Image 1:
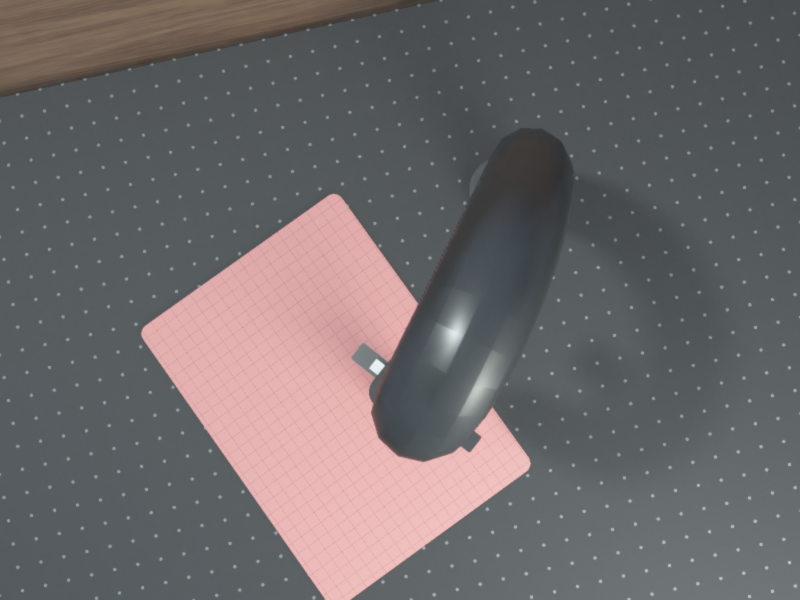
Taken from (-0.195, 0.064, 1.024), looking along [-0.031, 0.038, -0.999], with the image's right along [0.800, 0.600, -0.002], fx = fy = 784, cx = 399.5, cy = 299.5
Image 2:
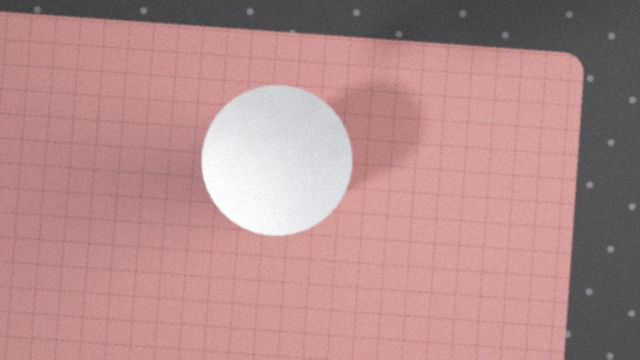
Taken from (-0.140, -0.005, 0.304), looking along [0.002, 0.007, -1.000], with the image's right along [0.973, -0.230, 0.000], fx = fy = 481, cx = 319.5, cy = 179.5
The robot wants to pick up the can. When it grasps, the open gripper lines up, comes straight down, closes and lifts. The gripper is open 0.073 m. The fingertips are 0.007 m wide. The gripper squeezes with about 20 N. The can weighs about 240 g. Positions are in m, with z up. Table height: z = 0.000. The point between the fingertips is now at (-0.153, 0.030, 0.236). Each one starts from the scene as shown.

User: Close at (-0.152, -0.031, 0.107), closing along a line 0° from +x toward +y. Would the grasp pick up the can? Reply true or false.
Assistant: false

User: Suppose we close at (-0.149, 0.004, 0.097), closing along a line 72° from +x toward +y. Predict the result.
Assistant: It's held firmly, and lifts cleanly.

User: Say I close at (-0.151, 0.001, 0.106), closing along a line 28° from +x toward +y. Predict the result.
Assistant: It's held firmly, and lifts cleanly.

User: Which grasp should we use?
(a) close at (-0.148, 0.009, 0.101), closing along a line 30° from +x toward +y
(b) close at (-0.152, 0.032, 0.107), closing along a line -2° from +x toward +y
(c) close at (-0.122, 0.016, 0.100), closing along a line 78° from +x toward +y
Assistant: (a)

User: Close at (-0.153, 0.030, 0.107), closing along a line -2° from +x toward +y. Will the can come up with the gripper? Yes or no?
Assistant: No

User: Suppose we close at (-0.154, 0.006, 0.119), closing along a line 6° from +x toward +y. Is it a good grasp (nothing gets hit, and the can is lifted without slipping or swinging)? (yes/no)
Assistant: yes

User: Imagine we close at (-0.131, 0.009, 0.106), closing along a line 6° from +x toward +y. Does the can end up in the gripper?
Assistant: No.

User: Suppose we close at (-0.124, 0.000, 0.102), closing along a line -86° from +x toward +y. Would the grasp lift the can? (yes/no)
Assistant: no

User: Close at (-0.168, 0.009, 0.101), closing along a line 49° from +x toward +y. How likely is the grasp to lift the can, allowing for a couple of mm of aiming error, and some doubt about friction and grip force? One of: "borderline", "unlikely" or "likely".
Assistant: borderline
